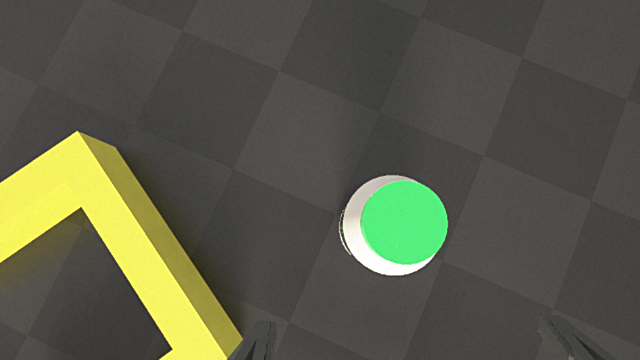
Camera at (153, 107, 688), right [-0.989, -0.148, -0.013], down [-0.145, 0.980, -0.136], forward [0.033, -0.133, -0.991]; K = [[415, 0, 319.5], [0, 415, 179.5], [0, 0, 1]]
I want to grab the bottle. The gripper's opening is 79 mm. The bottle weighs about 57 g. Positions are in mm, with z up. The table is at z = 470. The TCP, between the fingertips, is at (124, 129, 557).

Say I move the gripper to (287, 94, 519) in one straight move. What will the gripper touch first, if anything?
The bottle
